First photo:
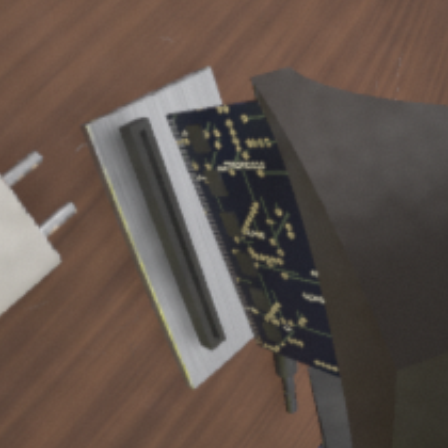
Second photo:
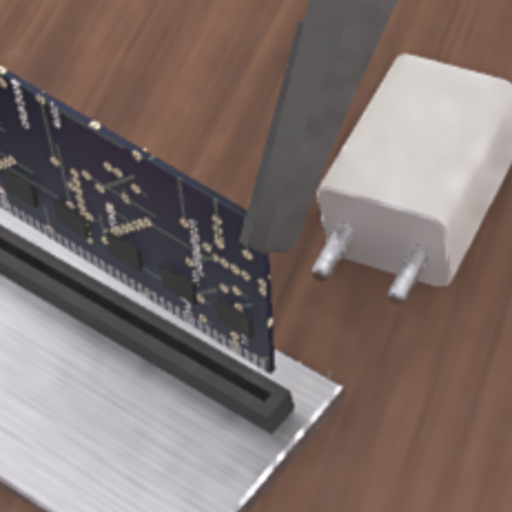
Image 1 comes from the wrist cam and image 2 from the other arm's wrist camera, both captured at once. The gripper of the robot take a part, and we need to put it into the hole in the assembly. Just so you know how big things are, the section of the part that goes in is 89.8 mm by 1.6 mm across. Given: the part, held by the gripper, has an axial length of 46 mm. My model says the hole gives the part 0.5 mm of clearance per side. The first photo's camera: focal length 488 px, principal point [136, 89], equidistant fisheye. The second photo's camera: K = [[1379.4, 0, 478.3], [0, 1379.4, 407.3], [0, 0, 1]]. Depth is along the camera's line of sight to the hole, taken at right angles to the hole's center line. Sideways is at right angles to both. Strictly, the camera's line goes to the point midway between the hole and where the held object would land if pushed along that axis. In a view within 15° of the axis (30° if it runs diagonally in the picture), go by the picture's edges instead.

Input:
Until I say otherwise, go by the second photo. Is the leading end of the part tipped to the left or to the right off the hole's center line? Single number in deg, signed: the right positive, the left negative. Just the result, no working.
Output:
-7
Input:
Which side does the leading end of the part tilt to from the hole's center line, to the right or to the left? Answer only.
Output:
Left
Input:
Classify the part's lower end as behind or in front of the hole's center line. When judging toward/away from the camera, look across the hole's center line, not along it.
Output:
In front
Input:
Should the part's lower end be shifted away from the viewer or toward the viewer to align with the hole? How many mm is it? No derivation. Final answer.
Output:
Away, 5.2 mm
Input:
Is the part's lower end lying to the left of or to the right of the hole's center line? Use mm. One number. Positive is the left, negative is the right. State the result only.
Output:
-1.8
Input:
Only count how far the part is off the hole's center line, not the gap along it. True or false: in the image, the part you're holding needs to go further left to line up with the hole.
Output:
True
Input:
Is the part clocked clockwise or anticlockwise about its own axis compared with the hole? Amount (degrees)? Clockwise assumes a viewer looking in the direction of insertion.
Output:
0 deg
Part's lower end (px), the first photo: [218, 241]
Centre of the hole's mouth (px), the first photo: [184, 247]
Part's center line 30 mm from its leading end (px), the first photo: [283, 255]
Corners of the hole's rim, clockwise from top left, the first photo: [140, 135], [146, 132], [219, 335], [214, 339]
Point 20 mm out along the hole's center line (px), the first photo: [223, 258]
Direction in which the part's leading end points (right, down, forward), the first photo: [-0.46, 0.12, 0.88]
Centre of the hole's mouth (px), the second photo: [110, 306]
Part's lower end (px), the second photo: [103, 268]
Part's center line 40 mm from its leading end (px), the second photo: [75, 132]
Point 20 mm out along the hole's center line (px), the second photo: [86, 249]
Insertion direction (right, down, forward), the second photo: [0.03, 0.54, 0.84]
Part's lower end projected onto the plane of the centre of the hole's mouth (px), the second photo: [125, 320]
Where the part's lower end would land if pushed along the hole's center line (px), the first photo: [181, 232]
